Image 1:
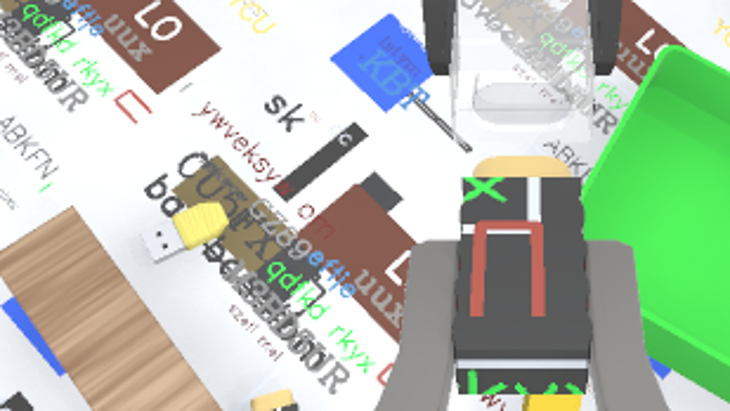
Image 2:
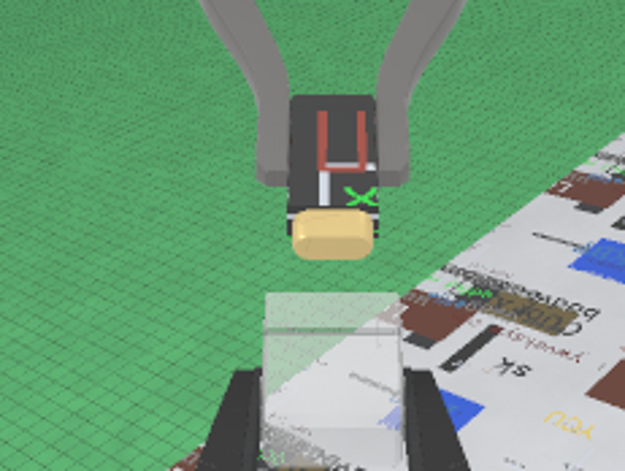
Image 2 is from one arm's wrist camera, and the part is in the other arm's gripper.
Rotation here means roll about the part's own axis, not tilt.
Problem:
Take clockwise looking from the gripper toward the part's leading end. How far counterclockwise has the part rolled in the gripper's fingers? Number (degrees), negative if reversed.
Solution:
0
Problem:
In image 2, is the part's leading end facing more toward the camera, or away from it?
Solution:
Toward
